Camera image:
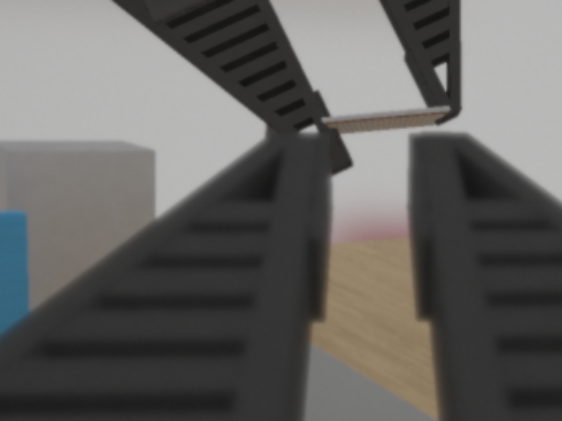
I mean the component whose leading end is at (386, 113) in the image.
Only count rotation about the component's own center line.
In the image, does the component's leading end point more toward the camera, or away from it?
toward
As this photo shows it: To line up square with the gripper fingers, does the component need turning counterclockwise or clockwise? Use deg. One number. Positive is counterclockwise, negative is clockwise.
20
